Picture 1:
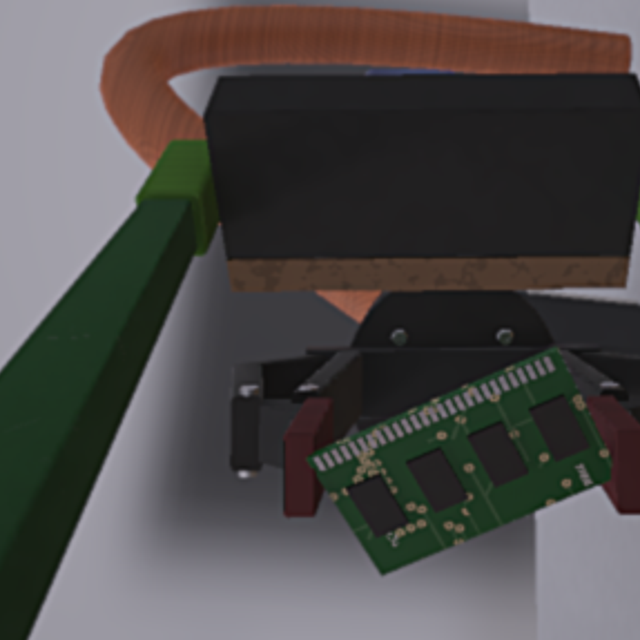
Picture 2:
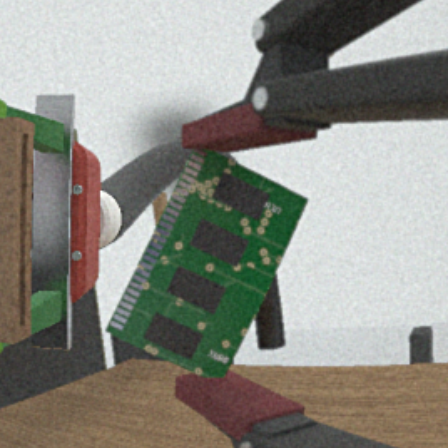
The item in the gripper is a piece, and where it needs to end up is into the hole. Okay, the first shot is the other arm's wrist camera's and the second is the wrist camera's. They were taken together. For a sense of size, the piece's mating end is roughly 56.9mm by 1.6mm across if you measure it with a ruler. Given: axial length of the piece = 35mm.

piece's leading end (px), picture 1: (430, 403)
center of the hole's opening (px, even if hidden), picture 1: (428, 267)
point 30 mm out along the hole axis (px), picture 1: (429, 385)
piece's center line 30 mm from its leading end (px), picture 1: (489, 507)
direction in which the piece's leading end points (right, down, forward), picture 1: [-0.42, -0.84, -0.33]
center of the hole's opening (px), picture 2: (22, 230)
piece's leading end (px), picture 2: (151, 236)
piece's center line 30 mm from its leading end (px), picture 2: (249, 284)
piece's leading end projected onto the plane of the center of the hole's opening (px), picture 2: (15, 231)
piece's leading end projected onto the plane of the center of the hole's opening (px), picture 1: (429, 250)

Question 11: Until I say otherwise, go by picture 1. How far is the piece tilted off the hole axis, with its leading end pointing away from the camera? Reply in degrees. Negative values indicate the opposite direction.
11.8

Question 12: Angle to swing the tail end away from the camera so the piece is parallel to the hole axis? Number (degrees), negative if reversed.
11.8

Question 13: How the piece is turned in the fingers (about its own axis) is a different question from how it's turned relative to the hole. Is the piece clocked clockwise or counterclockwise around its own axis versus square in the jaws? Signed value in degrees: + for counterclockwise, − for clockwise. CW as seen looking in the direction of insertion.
-3.6

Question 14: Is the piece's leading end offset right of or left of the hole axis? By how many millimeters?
right, 0.1 mm

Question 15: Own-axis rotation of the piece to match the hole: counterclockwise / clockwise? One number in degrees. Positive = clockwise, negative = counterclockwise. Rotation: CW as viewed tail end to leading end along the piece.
-6.2

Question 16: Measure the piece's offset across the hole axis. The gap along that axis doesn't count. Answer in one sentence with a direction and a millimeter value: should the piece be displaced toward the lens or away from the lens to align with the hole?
It should be displaced 4.7 mm toward the lens.

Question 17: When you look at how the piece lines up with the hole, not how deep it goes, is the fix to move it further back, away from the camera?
No

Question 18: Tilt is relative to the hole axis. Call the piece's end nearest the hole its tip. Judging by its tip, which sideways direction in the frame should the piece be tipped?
Right
